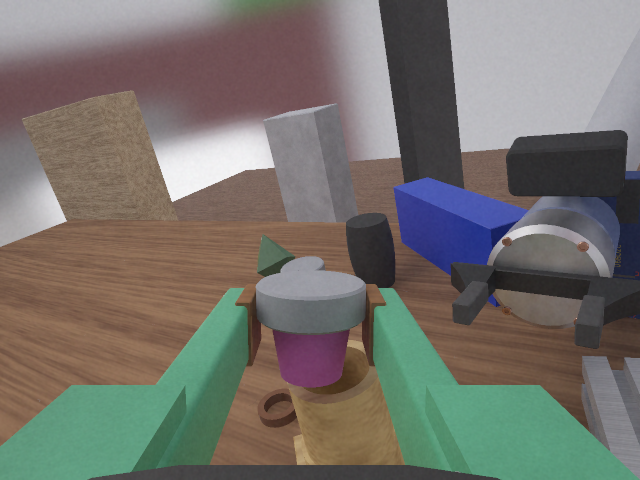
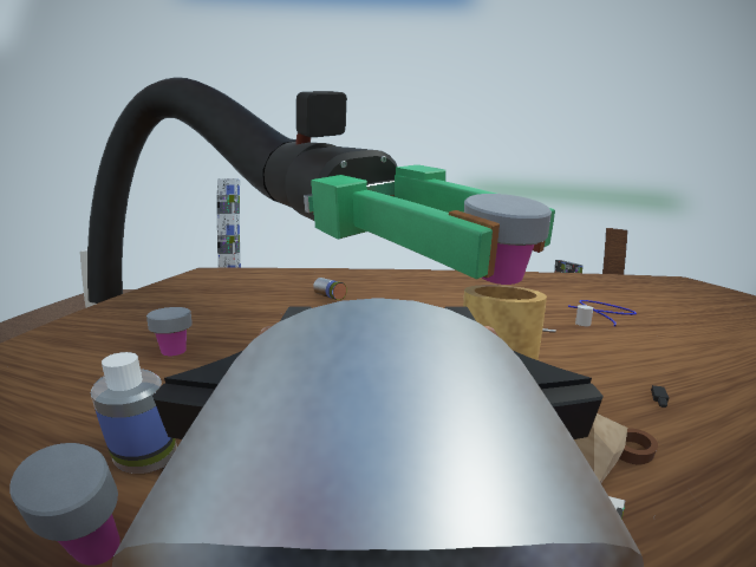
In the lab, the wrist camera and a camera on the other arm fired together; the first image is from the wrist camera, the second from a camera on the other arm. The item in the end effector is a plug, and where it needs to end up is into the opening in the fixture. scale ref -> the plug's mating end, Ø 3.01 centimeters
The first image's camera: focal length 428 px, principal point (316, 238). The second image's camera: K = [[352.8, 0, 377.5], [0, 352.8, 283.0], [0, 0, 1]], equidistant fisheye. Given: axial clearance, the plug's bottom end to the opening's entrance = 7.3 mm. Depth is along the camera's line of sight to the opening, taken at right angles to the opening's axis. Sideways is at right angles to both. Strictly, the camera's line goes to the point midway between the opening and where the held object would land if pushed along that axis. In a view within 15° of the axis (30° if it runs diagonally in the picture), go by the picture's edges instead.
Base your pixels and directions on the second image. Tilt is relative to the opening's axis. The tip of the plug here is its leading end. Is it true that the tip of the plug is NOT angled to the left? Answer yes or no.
no

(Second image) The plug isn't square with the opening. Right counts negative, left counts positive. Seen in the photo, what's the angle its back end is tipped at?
-4°

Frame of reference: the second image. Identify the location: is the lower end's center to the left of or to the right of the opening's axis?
Left

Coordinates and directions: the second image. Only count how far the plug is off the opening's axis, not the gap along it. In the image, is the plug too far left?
Yes

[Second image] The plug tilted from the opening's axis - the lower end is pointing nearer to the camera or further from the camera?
Further

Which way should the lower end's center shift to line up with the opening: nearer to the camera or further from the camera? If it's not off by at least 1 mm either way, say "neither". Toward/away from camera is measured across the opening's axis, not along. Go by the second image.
Nearer
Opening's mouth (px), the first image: (333, 368)
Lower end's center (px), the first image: (311, 372)
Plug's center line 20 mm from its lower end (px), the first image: (311, 323)
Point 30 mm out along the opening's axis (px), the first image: (318, 307)
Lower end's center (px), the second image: (500, 273)
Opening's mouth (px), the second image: (505, 292)
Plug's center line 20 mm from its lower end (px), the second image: (504, 236)
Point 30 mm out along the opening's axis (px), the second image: (509, 229)
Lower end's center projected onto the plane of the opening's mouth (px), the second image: (499, 287)
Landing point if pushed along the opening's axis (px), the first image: (315, 386)

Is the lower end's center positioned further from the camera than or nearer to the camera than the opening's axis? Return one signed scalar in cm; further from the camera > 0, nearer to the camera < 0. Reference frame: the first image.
-0.82

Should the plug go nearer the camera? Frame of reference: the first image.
No

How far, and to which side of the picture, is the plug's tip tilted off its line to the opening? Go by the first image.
13° to the left

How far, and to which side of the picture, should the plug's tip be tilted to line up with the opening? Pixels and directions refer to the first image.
13° to the right
